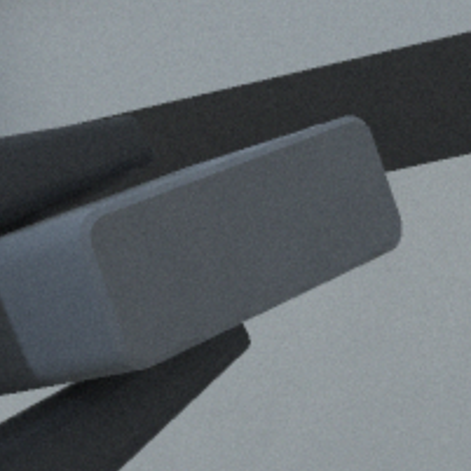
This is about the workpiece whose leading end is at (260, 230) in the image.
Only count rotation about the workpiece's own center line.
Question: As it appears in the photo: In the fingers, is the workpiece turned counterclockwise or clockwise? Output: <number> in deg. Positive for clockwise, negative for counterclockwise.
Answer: 3

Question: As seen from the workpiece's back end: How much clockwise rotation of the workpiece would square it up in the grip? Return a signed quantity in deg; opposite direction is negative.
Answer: 3
